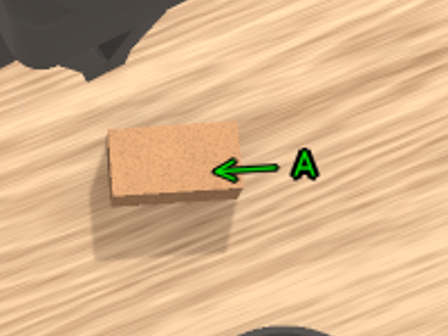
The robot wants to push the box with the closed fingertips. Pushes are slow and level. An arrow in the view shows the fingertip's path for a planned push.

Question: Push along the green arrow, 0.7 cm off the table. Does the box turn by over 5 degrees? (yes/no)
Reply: no
